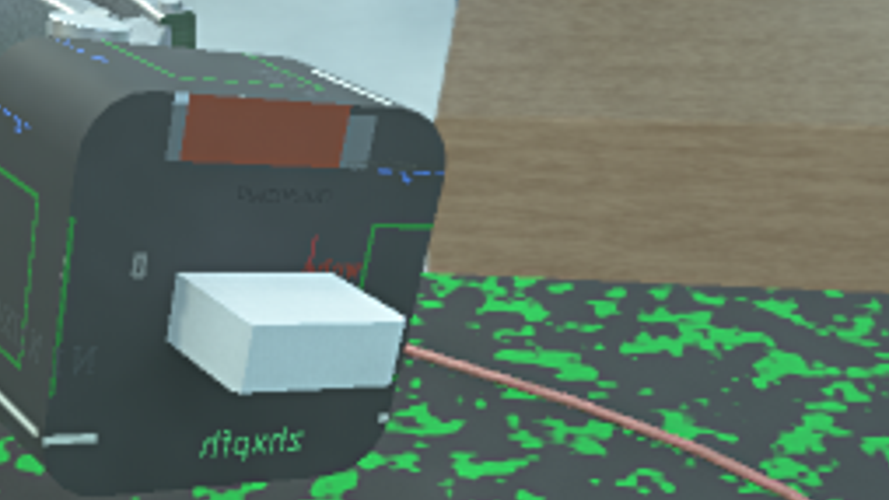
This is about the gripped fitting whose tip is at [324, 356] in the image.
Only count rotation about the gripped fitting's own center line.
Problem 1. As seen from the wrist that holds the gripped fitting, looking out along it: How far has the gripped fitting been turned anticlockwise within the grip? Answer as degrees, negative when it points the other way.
14.0
